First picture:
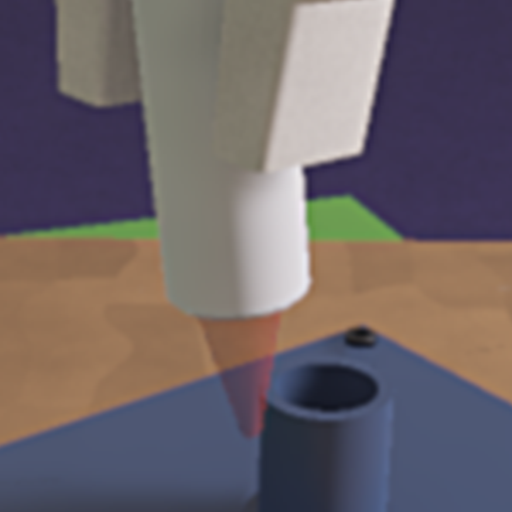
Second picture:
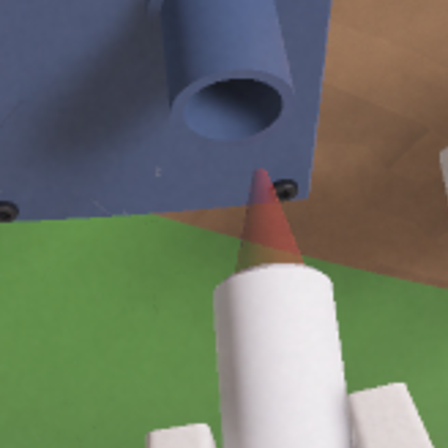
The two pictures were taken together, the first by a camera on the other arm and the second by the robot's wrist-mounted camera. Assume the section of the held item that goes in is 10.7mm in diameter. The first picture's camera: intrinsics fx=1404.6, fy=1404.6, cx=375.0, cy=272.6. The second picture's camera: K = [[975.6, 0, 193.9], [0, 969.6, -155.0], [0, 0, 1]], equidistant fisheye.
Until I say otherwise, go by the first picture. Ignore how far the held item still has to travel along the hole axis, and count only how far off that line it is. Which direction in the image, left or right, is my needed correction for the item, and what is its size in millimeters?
Right, 9.3 mm
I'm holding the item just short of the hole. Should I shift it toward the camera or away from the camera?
I should shift it away from the camera.
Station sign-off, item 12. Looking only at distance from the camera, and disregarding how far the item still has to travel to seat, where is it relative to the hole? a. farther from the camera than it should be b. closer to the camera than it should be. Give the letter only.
b
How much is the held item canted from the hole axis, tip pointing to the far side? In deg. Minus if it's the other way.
+1
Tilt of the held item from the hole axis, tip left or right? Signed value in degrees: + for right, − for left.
+5
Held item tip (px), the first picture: (250, 433)
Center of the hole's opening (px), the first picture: (326, 386)
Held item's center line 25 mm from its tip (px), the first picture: (233, 241)
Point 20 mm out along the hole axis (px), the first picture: (332, 243)
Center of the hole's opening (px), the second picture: (233, 110)
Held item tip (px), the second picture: (259, 172)
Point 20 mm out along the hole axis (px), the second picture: (253, 233)
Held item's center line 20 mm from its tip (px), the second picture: (272, 294)
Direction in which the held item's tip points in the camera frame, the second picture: [-0.05, -0.65, 0.76]
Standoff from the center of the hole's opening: 0.3 mm
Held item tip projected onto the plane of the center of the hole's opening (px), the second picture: (259, 171)
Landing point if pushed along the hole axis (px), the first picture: (250, 435)
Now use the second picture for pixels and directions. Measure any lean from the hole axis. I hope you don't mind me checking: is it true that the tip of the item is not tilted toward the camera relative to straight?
No
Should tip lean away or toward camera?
away
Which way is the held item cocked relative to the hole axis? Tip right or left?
Right
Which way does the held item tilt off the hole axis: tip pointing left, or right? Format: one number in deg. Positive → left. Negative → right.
-3
